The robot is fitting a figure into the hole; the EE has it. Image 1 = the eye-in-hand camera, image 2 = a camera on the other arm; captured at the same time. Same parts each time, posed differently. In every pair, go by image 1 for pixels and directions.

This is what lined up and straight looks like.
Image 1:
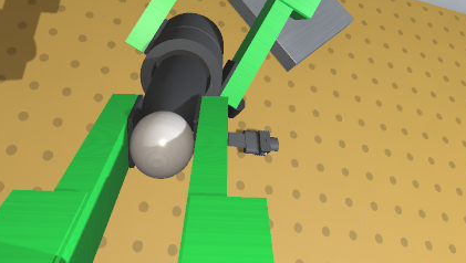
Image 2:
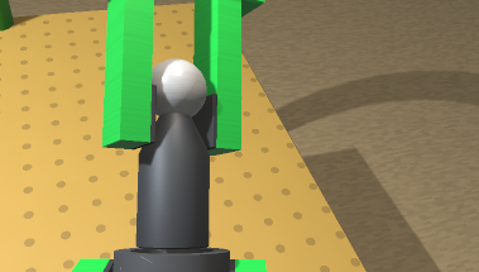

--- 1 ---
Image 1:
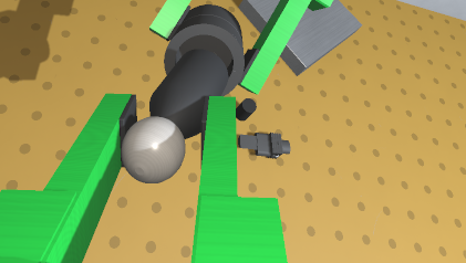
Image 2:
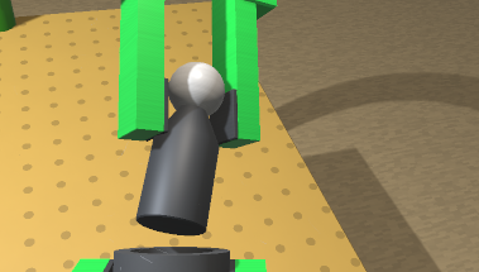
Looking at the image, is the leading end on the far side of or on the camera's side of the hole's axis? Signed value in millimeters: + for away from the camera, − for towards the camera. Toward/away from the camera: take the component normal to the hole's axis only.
2.0
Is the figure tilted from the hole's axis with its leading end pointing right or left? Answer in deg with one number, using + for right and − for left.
13

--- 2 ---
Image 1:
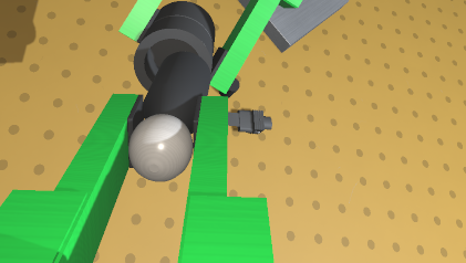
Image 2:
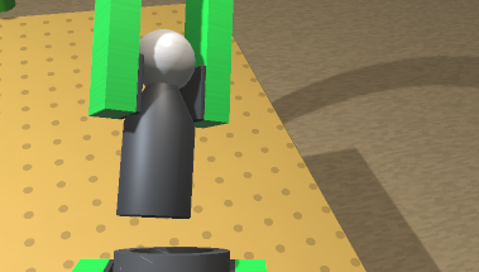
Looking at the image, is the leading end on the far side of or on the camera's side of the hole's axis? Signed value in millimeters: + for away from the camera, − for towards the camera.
-2.4
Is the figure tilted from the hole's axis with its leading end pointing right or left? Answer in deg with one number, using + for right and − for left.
2
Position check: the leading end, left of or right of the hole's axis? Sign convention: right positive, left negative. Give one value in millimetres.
7.7

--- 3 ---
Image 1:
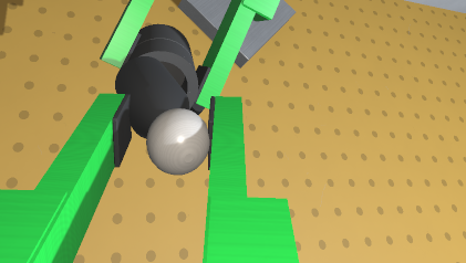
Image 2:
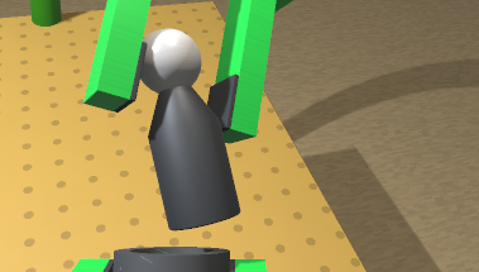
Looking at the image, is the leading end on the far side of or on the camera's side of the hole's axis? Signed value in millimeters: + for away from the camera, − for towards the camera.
-9.1
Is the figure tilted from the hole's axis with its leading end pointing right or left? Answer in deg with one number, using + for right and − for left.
-15
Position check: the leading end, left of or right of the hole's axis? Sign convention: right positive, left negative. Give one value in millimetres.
-9.3
